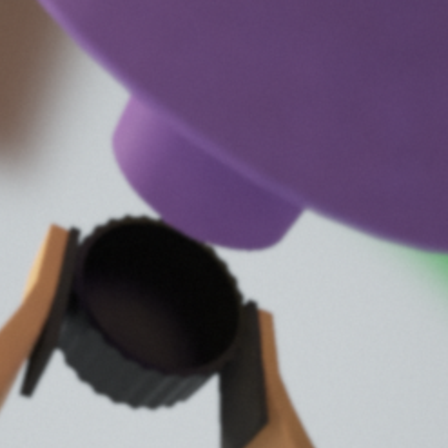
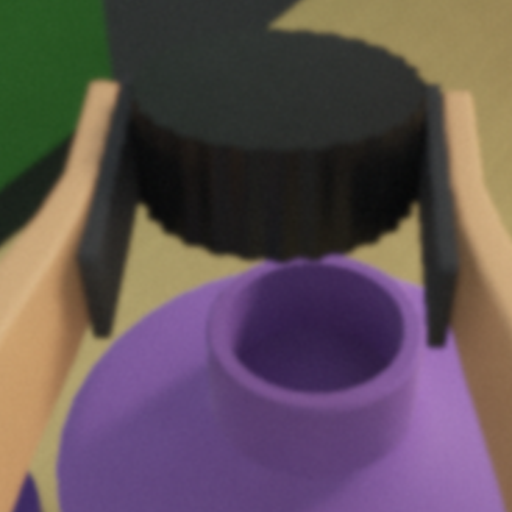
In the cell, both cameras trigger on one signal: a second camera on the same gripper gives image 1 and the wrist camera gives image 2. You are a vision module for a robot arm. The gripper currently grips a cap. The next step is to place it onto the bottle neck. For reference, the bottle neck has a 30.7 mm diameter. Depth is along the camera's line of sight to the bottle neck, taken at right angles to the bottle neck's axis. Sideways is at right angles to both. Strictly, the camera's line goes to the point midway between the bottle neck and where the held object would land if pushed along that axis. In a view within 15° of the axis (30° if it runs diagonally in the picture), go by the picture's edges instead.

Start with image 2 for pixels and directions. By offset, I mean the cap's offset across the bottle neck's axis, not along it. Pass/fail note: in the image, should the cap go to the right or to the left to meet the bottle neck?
To the right
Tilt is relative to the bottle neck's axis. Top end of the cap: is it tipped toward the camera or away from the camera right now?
away
